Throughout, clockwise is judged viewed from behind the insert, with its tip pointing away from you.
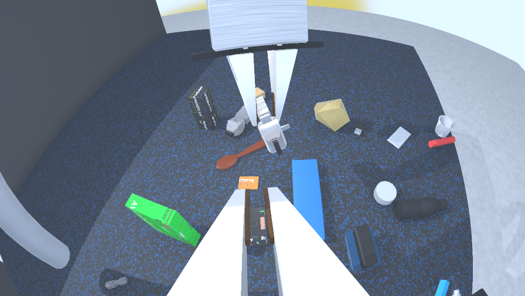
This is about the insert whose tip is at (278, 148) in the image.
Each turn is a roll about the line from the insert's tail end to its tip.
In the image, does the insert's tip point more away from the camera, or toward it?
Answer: toward

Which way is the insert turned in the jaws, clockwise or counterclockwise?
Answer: clockwise
